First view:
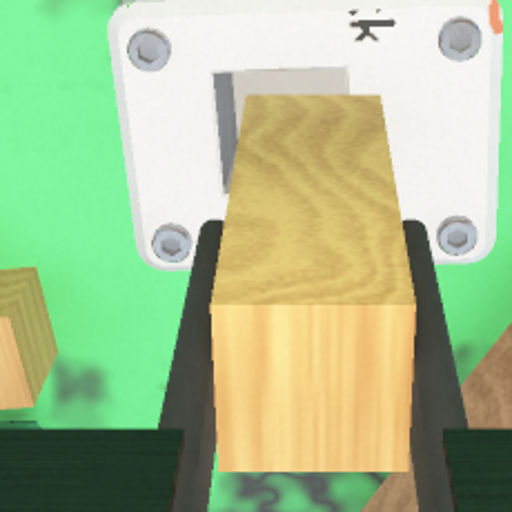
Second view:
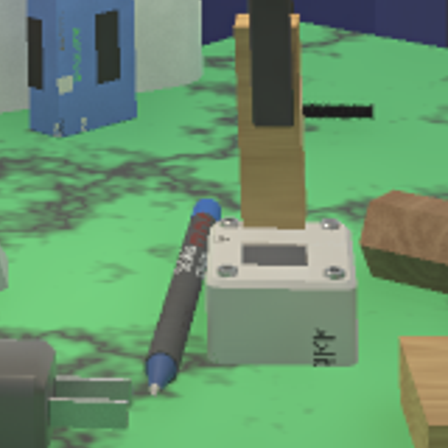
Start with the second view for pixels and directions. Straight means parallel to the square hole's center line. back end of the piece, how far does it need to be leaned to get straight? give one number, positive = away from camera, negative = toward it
-2°
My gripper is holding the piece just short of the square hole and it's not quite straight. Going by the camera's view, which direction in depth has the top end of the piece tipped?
Away from the camera
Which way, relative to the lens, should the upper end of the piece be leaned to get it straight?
Toward the lens
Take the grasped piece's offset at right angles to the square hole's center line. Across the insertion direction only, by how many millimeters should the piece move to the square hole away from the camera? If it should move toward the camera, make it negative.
-4.3 mm
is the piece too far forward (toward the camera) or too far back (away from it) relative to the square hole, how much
too far back, 4.3 mm
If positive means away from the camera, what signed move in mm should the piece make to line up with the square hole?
-4.3 mm
